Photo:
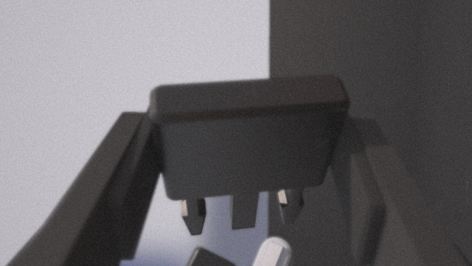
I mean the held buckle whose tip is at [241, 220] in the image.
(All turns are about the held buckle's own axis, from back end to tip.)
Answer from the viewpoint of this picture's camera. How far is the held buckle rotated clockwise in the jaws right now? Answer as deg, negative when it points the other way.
-9
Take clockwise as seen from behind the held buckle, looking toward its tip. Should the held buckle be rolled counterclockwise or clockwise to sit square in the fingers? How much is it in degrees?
Clockwise, 9°
